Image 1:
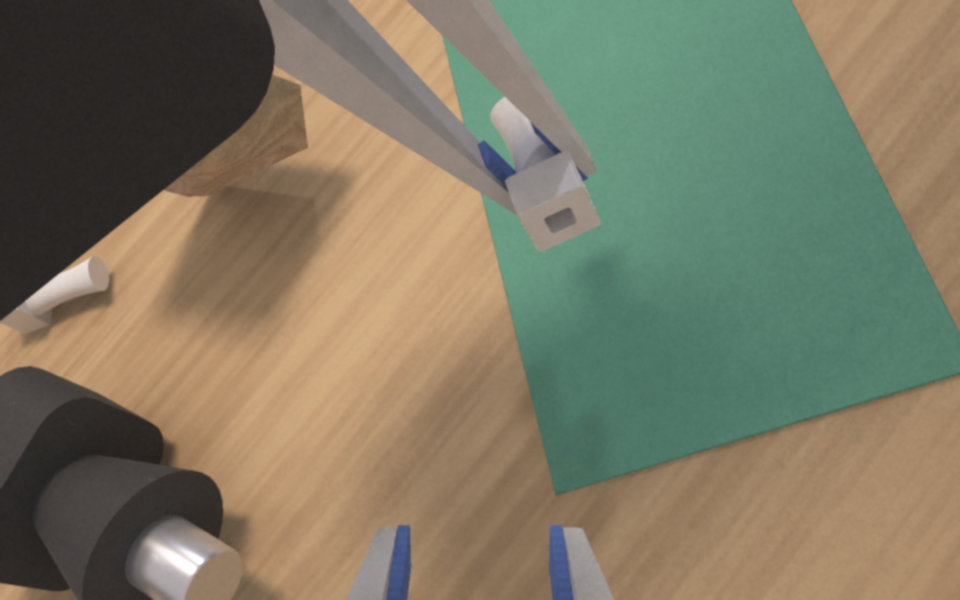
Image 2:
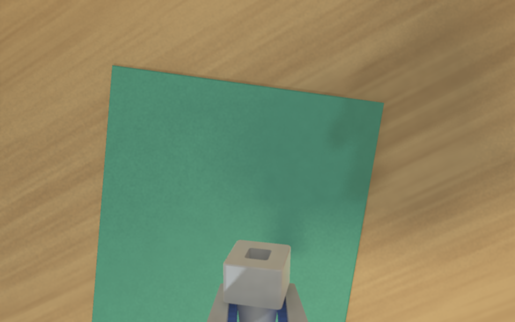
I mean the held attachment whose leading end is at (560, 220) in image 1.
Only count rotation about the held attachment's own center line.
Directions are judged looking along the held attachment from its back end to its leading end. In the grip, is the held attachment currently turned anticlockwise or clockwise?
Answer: anticlockwise
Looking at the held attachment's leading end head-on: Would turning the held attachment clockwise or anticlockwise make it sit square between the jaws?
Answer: anticlockwise
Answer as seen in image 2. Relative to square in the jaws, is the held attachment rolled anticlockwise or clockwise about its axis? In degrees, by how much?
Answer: clockwise, 12°
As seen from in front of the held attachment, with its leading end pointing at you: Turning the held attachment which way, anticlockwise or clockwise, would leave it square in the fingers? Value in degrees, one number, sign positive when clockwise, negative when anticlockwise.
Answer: -12
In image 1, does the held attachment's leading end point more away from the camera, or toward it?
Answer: toward
